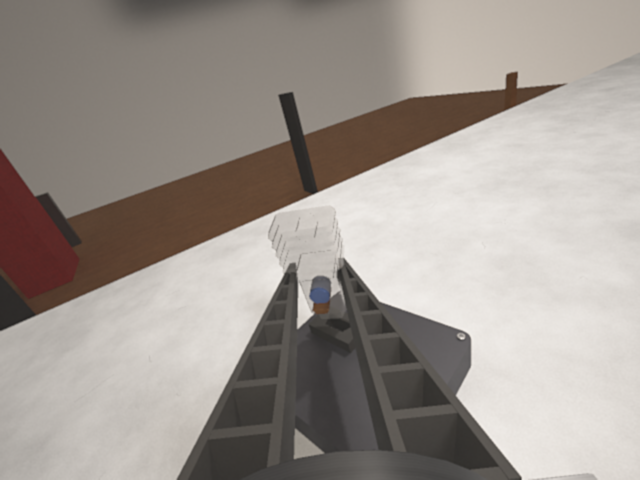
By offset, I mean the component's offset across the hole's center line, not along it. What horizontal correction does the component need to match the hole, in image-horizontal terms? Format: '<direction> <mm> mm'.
right 2 mm
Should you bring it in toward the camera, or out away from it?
Out away from it
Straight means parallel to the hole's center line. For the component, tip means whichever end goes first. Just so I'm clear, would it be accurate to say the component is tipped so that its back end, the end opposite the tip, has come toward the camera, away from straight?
Yes
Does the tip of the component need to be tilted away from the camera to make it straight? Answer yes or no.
no
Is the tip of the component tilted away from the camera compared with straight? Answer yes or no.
yes
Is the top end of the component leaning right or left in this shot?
Left.
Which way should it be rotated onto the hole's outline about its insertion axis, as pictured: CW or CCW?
CW
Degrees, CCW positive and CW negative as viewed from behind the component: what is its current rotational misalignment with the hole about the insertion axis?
34°
